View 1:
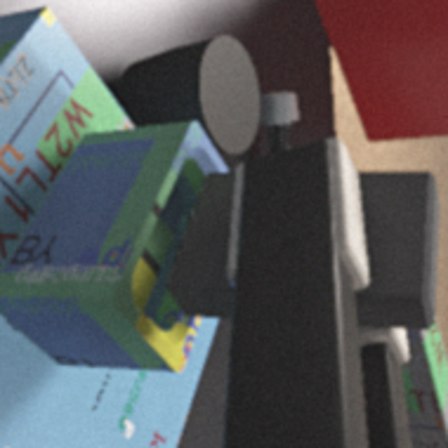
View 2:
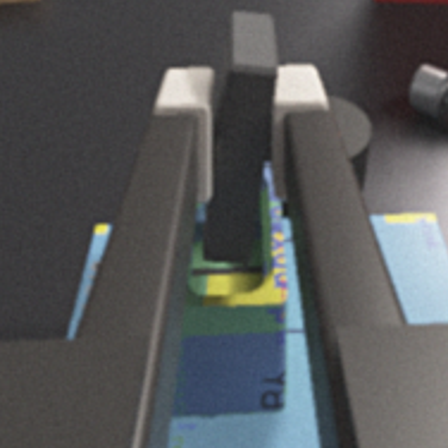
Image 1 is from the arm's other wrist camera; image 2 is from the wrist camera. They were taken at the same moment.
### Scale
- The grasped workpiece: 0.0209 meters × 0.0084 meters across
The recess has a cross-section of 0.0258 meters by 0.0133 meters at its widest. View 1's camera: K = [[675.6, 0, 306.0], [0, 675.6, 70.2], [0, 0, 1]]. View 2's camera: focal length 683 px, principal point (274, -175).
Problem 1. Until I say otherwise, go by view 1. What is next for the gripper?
Swing the grasped workpiece's tail end 3° up in the image and 8° closer to the camera, pivoting on its tip. Then push it straight in.
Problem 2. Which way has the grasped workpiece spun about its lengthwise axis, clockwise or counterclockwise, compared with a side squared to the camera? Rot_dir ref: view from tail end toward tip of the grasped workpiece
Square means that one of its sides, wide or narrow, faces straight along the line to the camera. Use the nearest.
Clockwise
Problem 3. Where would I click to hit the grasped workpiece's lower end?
(193, 240)
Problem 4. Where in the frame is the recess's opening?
(188, 239)
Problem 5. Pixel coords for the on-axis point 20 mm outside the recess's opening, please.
(307, 235)
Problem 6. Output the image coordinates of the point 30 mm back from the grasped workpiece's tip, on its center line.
(388, 245)
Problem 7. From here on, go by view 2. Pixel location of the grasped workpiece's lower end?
(226, 222)
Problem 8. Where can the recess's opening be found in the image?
(227, 225)
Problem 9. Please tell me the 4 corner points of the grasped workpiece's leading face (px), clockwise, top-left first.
(210, 184), (244, 187), (245, 265), (206, 262)
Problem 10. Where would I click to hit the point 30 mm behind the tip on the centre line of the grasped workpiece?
(248, 72)
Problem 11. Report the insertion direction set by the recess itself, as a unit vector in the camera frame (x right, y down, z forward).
[0.00, 0.98, 0.21]
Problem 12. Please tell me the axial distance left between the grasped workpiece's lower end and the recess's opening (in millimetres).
1.0 mm
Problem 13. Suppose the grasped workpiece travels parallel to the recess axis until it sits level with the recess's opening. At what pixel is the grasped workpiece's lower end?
(227, 226)
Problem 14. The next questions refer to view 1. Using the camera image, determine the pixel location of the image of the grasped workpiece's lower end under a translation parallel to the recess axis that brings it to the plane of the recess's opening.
(187, 241)
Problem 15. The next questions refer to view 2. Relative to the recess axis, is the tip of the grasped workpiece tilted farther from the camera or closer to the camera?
Closer
